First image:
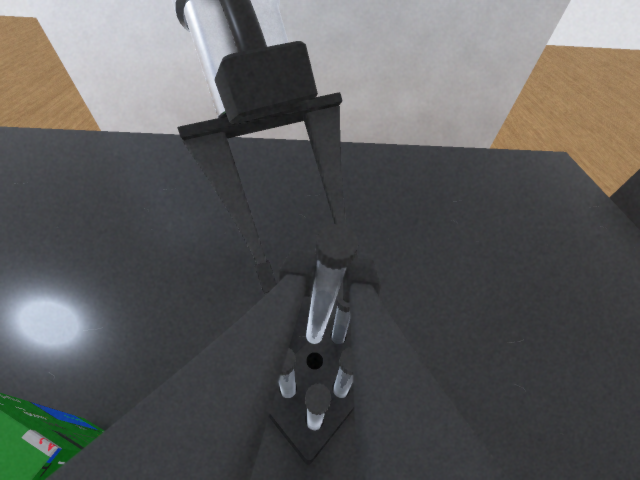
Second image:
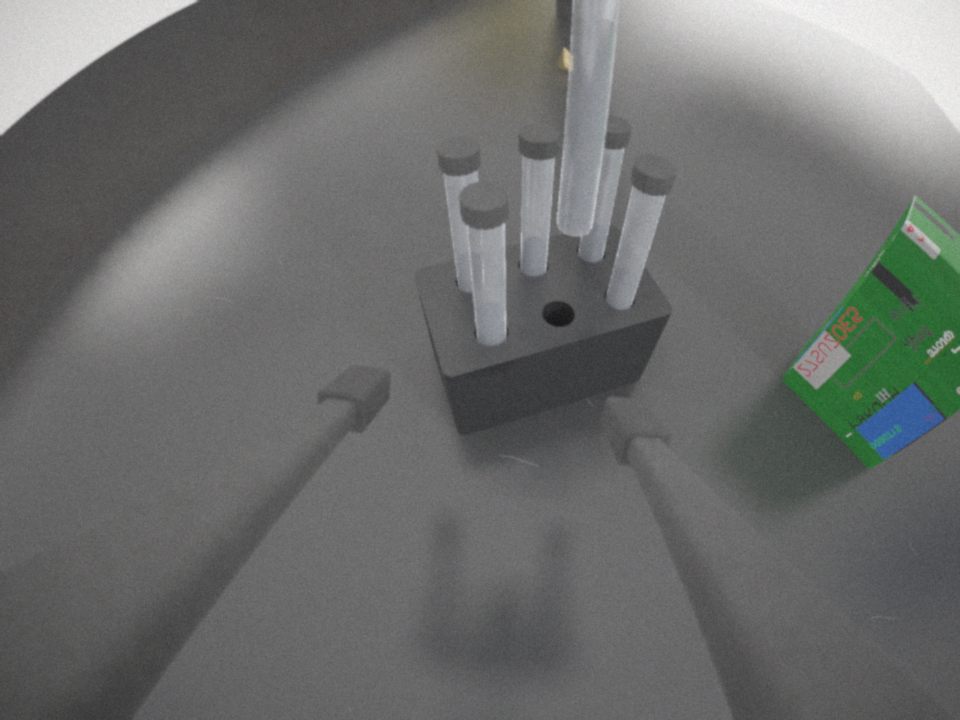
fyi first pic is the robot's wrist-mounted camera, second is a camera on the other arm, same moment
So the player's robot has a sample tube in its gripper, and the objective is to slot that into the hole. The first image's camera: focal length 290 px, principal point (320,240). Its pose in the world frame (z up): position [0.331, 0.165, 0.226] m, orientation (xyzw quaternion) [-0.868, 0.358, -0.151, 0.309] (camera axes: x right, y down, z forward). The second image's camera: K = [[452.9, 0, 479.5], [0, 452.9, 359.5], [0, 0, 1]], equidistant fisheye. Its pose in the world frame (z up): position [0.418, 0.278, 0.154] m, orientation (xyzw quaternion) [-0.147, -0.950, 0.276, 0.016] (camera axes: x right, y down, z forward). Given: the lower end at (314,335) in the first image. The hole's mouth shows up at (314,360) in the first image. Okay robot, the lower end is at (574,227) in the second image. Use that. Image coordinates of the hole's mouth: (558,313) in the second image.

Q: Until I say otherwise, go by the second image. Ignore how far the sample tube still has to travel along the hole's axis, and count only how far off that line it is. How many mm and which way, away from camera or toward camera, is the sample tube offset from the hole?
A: 1.3 mm toward the camera.
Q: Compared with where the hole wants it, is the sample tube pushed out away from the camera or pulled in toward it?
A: Pulled in
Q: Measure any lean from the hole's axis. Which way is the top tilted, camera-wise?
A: Away from the camera.
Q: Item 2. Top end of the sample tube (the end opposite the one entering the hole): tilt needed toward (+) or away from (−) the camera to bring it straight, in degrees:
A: 7.7°
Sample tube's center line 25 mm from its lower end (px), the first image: (318,320)
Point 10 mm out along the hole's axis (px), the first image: (315,355)
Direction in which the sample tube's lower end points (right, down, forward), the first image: [-0.08, 0.54, 0.84]
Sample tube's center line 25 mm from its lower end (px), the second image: (584,133)
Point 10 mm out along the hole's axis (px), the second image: (561,292)
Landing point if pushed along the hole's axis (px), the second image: (560,317)
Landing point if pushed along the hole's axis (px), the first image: (312,359)
